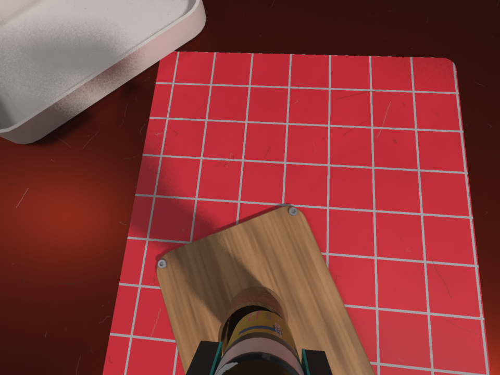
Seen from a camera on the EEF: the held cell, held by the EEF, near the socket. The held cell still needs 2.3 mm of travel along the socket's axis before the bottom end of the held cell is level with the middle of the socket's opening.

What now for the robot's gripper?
Move the held cell 4 mm left. Then push it straight in.

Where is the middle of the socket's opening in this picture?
[253, 340]

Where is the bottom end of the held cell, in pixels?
[262, 344]

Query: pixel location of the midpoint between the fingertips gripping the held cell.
[260, 362]

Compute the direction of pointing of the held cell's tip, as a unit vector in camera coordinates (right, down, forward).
[0.07, 0.23, 0.97]

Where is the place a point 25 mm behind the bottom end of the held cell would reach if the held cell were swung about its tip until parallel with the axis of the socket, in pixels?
[261, 369]

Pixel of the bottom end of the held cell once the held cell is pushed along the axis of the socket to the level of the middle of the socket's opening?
[262, 342]

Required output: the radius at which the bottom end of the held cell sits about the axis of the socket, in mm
4 mm
